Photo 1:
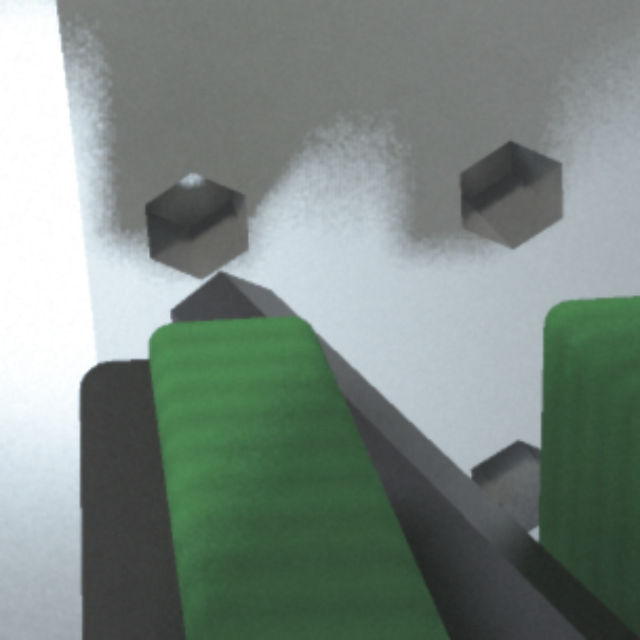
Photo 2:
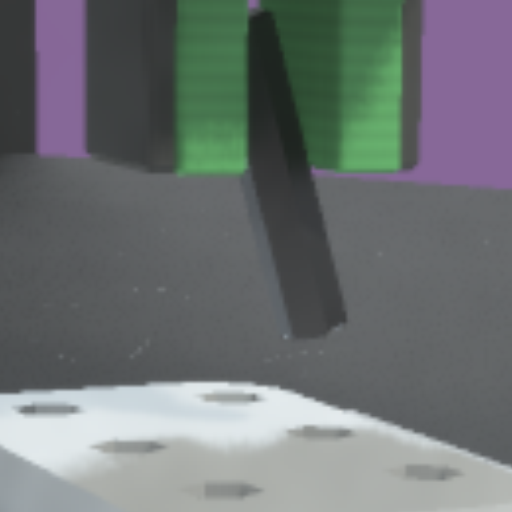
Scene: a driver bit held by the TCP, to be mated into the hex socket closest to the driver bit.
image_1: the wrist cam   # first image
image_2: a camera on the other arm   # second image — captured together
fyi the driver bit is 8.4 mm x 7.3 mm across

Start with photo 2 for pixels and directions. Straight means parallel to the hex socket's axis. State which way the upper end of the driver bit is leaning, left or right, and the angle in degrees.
Left, 14 degrees
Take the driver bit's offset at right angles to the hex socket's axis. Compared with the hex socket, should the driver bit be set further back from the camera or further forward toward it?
Further forward
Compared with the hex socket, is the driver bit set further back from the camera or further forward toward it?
Further back
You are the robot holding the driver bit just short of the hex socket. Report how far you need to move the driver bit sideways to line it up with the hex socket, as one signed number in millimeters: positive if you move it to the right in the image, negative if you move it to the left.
+1 mm
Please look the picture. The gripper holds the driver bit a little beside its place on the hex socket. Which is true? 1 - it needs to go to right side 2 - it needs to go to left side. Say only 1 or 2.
1
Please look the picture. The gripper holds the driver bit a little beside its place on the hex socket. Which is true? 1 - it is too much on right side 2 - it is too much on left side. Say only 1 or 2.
2
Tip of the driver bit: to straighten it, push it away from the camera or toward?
Toward
